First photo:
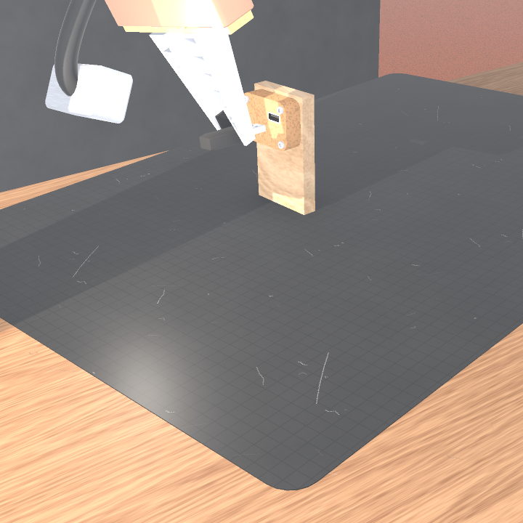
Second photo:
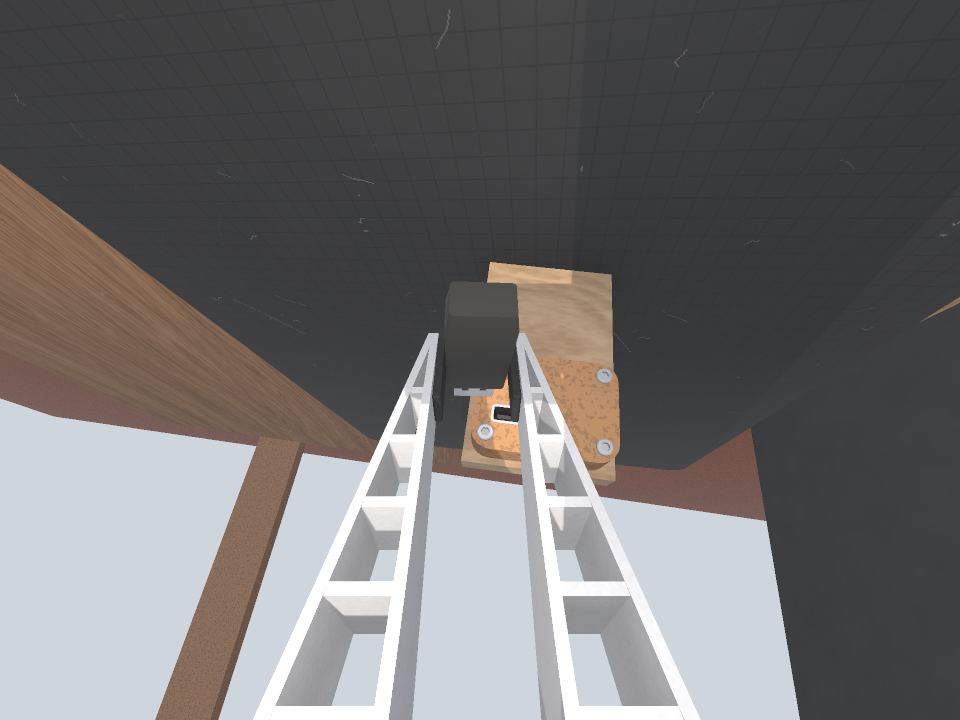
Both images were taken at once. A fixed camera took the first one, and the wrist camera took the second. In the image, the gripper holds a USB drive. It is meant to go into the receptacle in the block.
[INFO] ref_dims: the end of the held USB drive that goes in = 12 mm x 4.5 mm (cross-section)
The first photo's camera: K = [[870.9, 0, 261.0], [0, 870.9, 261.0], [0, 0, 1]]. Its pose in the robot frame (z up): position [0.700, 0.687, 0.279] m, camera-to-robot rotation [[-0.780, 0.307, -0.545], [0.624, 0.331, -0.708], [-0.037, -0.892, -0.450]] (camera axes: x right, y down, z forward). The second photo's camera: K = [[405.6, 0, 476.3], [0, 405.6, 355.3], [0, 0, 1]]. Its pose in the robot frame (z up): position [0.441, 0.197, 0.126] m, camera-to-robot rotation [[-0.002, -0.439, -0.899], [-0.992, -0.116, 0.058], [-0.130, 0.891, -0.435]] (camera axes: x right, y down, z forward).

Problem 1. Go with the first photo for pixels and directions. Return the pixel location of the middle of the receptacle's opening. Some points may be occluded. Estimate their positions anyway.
(274, 117)
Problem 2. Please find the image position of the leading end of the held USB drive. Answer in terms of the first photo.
(261, 127)
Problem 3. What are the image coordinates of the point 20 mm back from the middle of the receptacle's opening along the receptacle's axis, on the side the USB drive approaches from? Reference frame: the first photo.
(253, 123)
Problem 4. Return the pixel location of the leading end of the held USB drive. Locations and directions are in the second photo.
(473, 389)
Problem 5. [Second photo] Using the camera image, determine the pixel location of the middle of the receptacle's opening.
(511, 414)
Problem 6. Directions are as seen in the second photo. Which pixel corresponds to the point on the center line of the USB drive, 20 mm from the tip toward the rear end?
(476, 361)
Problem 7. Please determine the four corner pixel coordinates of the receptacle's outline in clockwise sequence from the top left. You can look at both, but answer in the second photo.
(494, 406), (528, 410), (527, 423), (493, 419)
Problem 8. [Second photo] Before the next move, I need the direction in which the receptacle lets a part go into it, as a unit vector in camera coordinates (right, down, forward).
[0.00, 0.44, 0.90]
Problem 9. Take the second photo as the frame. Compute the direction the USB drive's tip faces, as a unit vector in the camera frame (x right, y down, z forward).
[-0.05, 0.45, 0.89]
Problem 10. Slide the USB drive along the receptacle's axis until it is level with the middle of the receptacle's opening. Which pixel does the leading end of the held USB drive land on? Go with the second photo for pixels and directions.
(473, 412)
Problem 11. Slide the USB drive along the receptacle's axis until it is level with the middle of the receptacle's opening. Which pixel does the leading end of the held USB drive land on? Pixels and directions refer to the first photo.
(285, 120)
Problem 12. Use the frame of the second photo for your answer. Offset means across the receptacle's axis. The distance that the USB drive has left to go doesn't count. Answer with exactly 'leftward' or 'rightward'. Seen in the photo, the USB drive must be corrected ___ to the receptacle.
rightward
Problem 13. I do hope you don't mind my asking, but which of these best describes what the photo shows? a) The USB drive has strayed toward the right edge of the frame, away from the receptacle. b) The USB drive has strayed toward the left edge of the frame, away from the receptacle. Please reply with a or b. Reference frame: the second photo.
b
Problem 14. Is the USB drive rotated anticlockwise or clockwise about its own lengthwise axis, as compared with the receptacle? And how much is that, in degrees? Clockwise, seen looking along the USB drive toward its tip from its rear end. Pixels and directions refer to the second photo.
7° anticlockwise
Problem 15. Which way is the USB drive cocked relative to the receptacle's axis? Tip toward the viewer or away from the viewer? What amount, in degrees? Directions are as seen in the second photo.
1° toward
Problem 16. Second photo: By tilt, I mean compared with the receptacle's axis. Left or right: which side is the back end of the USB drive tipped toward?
Right
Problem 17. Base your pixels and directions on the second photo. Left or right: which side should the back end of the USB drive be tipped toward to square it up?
Left
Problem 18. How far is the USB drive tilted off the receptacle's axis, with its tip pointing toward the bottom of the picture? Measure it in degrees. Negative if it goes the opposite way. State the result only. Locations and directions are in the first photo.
0
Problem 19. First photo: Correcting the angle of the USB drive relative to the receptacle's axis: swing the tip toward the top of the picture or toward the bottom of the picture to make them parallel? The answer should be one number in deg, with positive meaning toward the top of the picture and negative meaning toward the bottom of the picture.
0
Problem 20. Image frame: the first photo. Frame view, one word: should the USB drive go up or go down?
up
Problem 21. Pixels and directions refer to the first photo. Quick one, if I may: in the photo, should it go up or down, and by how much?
Up, 4.1 mm
